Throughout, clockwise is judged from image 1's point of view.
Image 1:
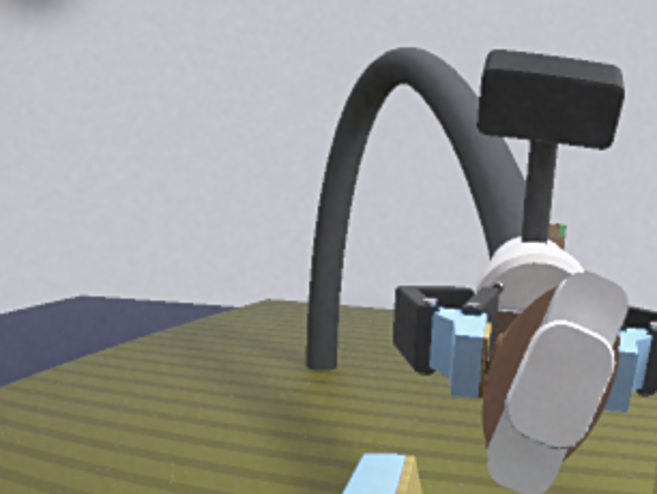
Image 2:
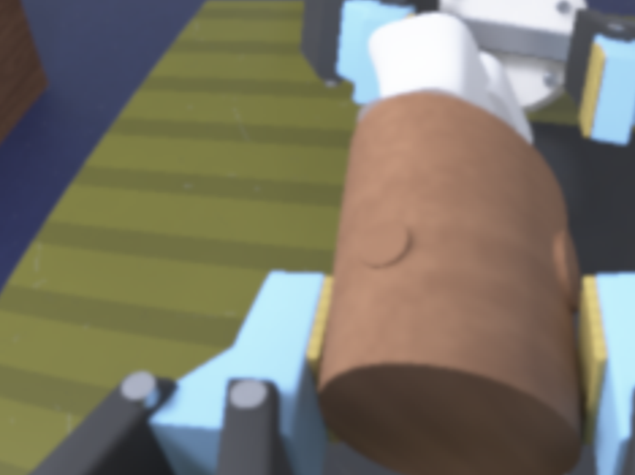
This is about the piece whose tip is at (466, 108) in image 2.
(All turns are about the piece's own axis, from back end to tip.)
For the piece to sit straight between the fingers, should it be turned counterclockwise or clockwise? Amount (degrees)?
Counterclockwise, 18°
